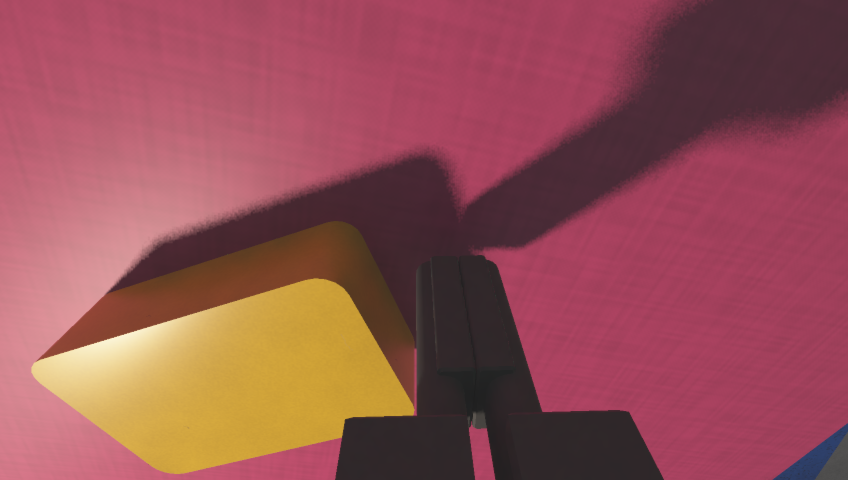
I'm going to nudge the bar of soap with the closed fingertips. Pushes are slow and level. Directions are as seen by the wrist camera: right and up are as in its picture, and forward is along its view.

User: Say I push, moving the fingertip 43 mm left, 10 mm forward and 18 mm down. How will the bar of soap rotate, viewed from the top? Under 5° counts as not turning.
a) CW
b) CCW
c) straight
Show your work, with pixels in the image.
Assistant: The push goes from (456, 283) to (312, 338).
In the image, it goes mostly left.
The center of mass is at (250, 357).
The push's line passes through the center of mass.
Pushing left, through the center of mass, slides it with almost no turn.
Answer: c

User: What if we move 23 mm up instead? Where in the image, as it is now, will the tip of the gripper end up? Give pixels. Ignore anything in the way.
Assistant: (457, 200)

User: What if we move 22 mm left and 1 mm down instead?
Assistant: (376, 288)

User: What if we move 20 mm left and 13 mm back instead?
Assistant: (379, 289)

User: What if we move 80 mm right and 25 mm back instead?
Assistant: (841, 296)

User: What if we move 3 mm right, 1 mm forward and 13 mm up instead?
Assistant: (467, 237)
